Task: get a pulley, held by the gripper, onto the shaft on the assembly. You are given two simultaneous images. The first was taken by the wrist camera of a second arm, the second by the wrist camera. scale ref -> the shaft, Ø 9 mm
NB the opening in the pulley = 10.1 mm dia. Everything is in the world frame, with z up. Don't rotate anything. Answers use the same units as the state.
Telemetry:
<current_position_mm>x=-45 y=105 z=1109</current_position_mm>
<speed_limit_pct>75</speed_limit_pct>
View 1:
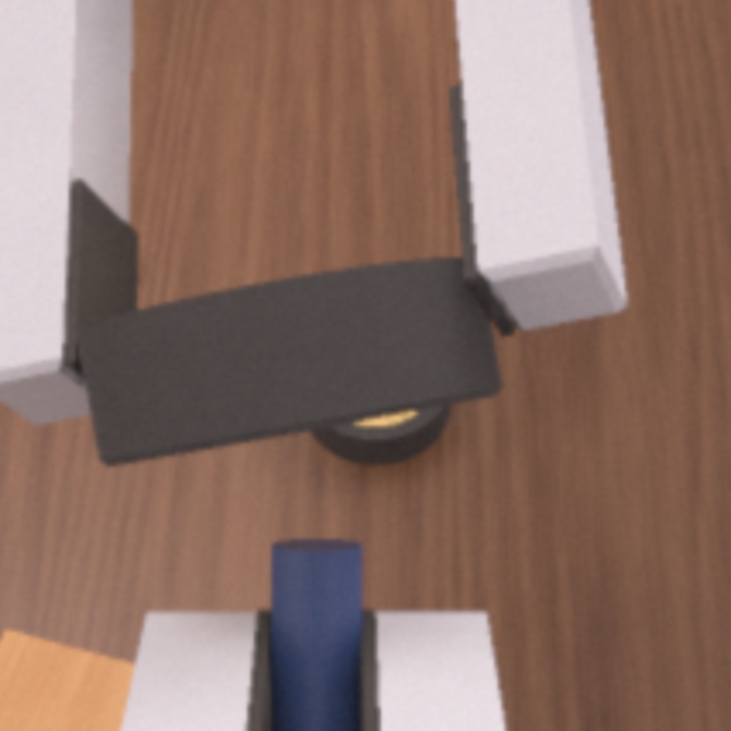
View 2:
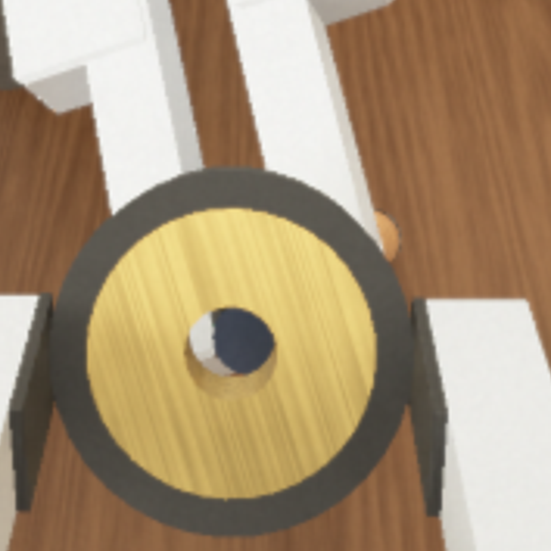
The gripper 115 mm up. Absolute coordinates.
x=-45 y=105 z=1224
